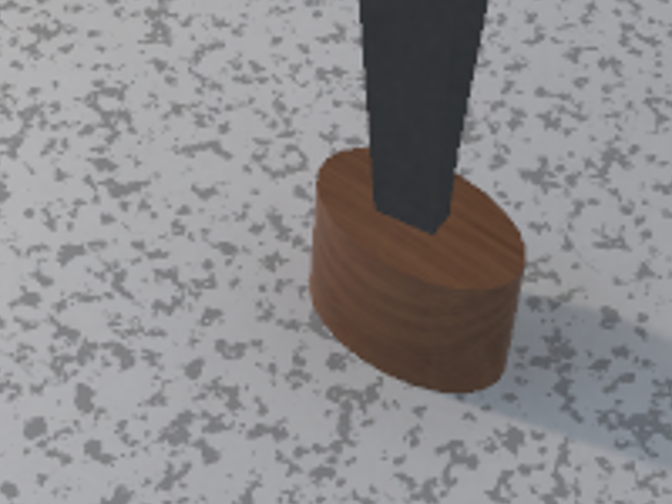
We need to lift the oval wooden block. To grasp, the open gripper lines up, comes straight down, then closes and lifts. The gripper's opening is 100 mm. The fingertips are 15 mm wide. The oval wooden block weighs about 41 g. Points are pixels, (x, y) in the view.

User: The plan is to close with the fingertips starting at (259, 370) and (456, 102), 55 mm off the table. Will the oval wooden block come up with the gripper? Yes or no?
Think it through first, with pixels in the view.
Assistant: Way in: clear.
Between the pads: nothing. They close 14 mm short of it.
Answer: No
